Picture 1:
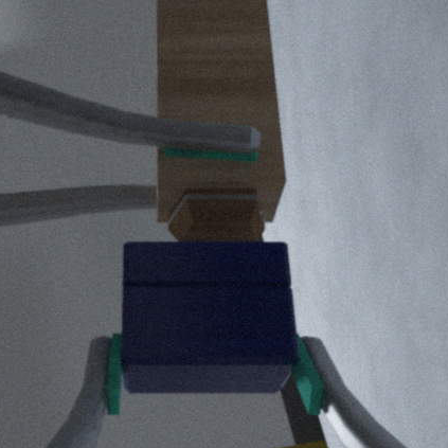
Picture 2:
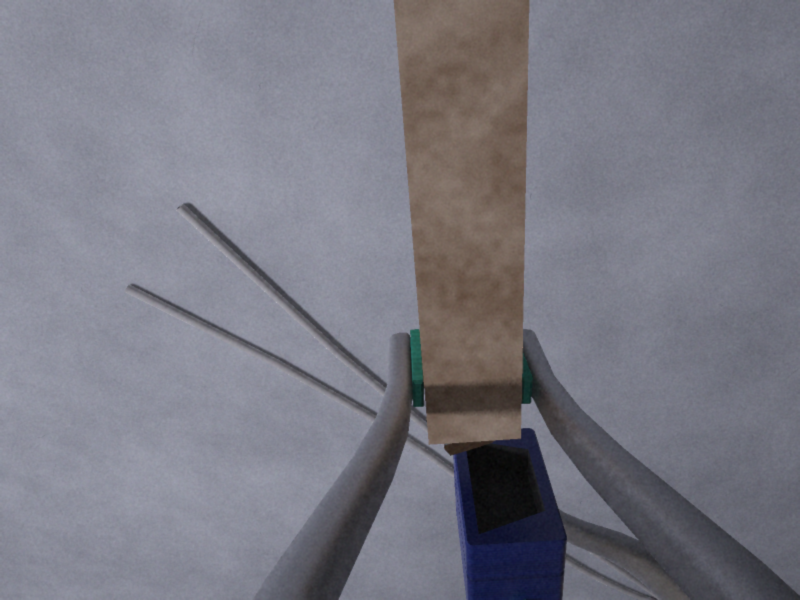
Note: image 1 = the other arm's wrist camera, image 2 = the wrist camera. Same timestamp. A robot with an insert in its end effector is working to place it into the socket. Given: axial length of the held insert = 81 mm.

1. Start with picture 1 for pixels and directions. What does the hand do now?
Shift the insert 0.39 cm left and 0.69 cm to the near side. Then push it straight in.
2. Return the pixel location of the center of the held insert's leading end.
[219, 232]
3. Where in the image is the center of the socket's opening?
[202, 264]
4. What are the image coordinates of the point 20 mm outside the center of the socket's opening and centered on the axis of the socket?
[198, 180]
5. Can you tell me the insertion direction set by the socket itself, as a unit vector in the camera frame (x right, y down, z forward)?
[0.00, 0.91, -0.41]
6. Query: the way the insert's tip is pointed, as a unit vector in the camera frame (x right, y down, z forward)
[0.00, 0.91, -0.41]
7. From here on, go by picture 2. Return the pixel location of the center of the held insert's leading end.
[467, 423]
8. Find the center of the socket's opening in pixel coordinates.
[503, 480]
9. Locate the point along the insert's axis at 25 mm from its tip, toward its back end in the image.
[463, 315]
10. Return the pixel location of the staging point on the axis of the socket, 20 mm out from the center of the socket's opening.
[503, 401]
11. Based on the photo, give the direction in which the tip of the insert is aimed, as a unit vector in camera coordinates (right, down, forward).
[0.08, 0.87, 0.48]
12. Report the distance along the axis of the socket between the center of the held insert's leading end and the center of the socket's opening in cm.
1.12 cm
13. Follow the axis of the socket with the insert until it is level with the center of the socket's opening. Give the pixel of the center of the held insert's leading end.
[469, 465]
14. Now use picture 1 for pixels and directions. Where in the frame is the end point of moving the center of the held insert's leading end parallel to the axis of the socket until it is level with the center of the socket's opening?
[222, 279]
